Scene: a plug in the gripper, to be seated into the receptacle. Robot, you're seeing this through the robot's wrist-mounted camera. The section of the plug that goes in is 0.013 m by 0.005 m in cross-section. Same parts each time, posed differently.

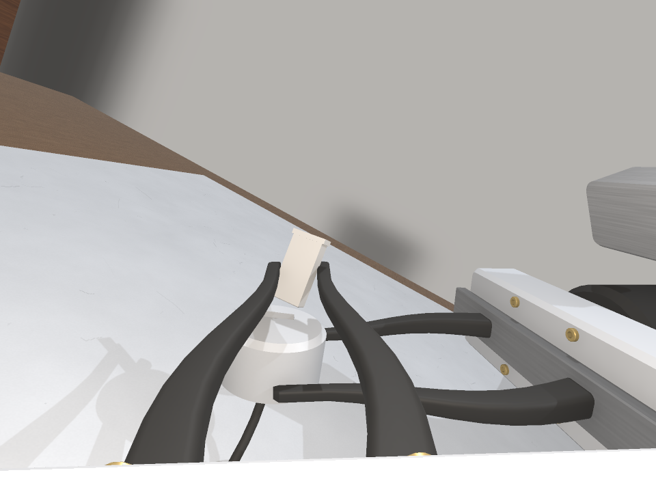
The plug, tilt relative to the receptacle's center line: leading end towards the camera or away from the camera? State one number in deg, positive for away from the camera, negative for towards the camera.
-11

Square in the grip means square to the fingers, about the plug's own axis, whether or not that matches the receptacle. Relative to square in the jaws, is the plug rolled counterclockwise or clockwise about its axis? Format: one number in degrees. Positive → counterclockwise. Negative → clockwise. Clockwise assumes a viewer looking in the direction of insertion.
-27

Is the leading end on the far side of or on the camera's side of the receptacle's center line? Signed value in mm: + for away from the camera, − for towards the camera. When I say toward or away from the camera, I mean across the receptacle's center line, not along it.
-0.7
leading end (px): (286, 301)
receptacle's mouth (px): (276, 315)
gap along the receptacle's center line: 6.3 mm

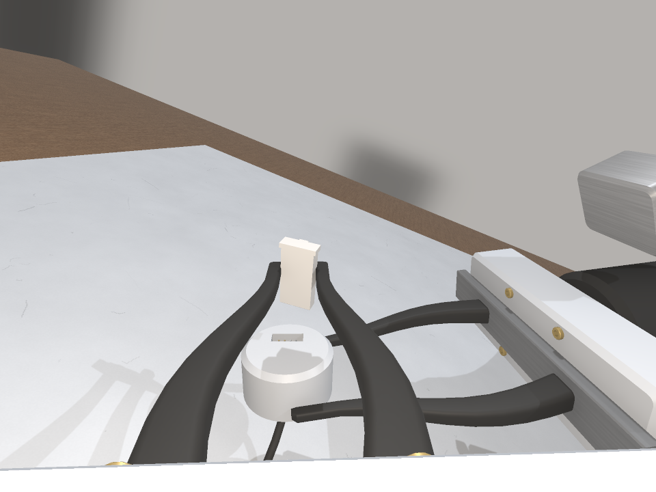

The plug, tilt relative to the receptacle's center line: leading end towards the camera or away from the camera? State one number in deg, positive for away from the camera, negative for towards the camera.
8

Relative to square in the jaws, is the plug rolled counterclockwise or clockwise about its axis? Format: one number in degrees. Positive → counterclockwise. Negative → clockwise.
-21

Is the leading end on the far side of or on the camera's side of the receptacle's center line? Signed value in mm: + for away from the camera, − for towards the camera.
-3.7
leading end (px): (297, 303)
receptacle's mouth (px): (287, 337)
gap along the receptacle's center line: 18.9 mm

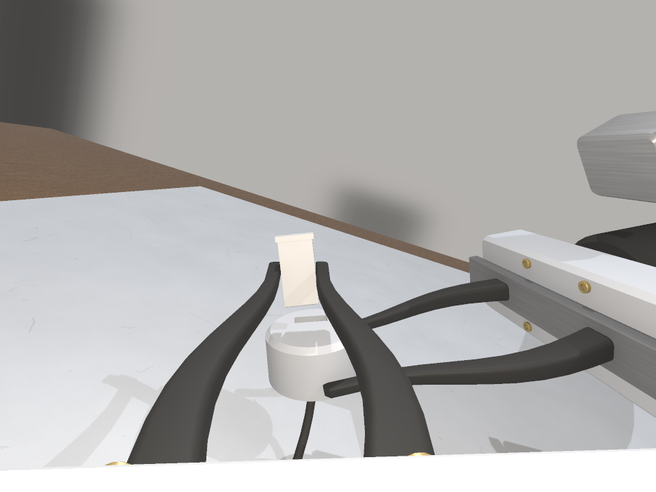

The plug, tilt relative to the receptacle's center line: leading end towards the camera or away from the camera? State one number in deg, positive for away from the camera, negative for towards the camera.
-7

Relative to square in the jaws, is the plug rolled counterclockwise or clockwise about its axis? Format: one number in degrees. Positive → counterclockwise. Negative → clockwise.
-1

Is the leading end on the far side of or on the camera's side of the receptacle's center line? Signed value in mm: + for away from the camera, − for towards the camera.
-8.9
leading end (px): (302, 304)
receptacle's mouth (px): (310, 318)
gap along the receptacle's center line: 10.6 mm
